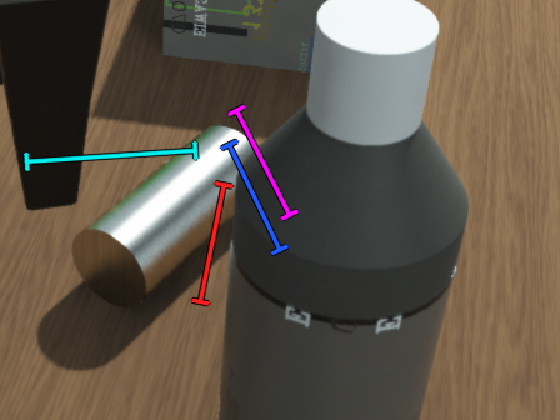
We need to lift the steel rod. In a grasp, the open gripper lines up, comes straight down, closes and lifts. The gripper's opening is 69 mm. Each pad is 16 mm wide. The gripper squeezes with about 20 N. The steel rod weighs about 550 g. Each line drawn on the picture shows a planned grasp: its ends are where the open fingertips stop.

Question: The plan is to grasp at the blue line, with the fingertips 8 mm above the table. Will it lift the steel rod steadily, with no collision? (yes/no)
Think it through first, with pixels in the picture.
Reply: Open fingertips: (229, 144) and (279, 249)
Way in: clear.
The fingers overlap it by 26 mm from their tips.
They meet a corner or a slope.
That's too steep for friction to hold.
Answer: no
